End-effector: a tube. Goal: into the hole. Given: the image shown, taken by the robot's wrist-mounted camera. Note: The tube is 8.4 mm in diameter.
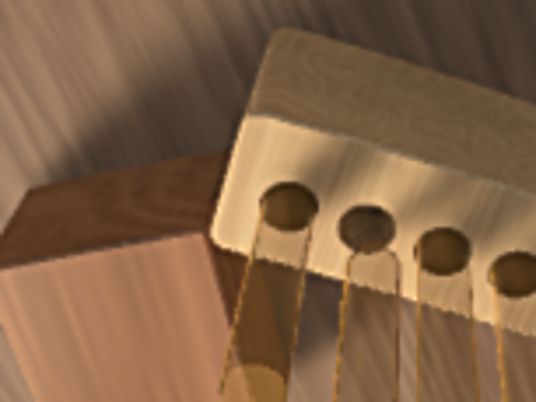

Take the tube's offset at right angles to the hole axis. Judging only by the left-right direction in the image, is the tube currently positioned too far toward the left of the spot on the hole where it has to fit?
No
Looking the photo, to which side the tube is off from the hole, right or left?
Right
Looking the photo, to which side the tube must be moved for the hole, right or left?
Left
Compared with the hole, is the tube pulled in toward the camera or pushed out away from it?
Pushed out
